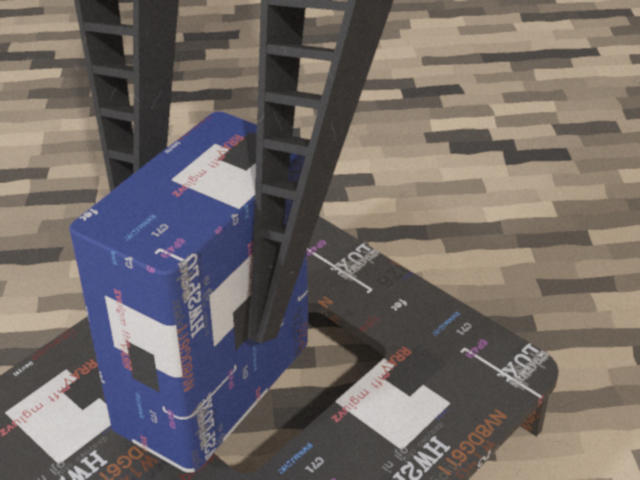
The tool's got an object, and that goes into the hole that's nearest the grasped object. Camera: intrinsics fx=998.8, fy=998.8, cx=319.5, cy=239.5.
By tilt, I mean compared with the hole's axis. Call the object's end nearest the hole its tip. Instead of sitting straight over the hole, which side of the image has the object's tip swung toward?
Left

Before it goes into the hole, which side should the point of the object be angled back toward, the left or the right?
It should be angled back toward the right.

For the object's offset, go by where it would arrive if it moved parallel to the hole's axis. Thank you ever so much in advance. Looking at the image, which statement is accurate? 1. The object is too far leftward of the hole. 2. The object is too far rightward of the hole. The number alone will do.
1

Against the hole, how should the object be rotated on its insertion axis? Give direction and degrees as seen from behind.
Clockwise 10.9°

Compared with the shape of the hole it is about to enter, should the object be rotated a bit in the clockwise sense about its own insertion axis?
Yes
